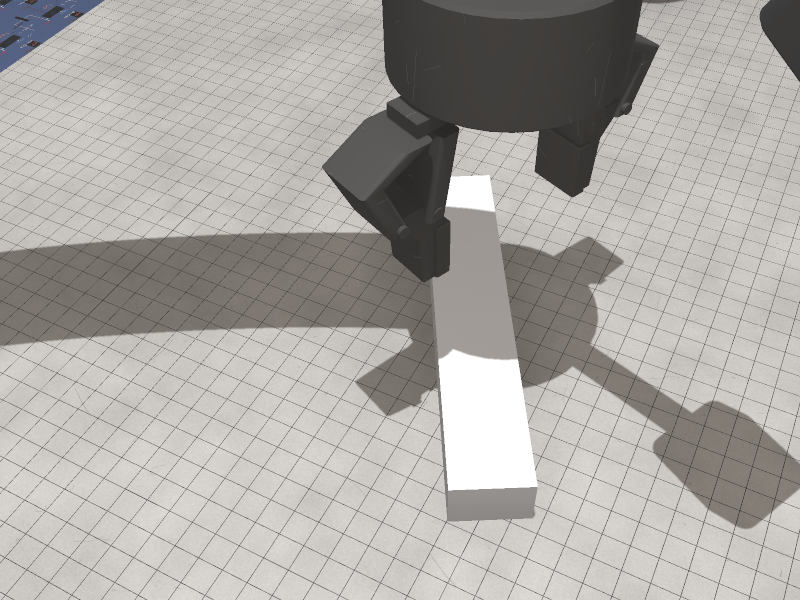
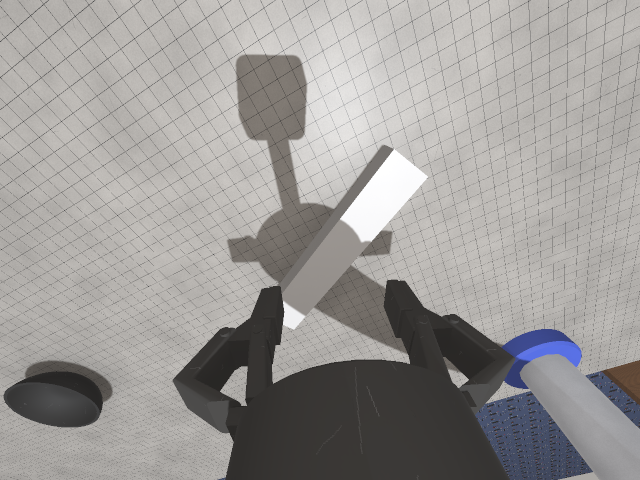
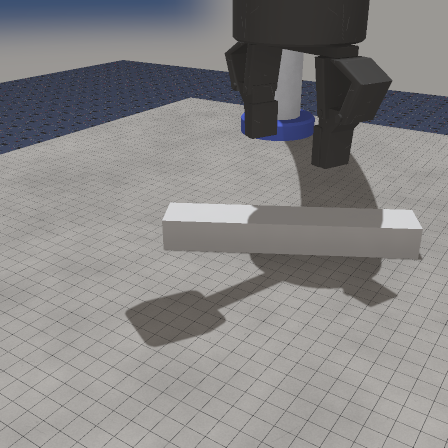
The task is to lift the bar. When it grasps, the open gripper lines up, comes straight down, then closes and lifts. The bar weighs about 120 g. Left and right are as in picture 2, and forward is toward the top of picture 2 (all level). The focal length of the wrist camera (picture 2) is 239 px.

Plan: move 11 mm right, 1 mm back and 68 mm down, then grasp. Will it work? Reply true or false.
true
